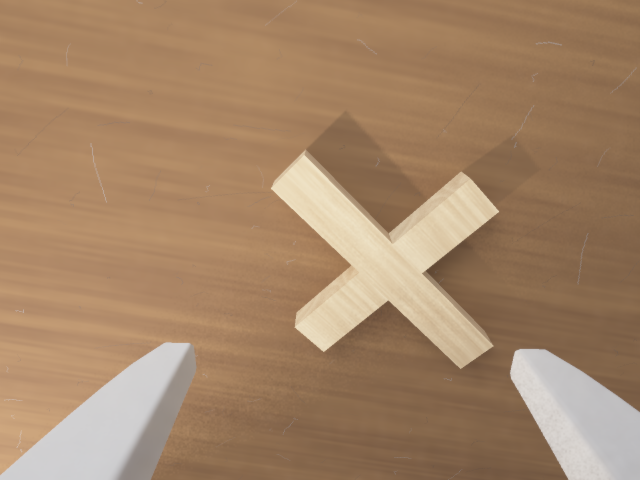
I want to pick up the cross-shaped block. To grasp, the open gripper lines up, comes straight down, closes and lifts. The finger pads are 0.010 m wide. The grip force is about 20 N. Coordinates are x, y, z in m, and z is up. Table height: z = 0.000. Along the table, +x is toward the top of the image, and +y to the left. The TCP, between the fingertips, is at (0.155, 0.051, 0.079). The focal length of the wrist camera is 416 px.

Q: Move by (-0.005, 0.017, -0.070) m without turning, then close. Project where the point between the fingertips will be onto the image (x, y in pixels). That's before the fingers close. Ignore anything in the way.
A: (303, 262)

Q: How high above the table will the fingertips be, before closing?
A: 0.009 m

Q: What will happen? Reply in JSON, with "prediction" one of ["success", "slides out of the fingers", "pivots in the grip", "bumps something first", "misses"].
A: {"prediction": "bumps something first"}

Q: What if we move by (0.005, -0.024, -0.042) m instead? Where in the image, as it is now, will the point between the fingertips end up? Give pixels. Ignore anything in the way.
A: (415, 272)

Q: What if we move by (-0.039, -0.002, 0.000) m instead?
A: (355, 466)

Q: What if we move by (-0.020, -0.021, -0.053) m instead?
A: (396, 316)

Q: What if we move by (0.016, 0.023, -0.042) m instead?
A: (281, 242)
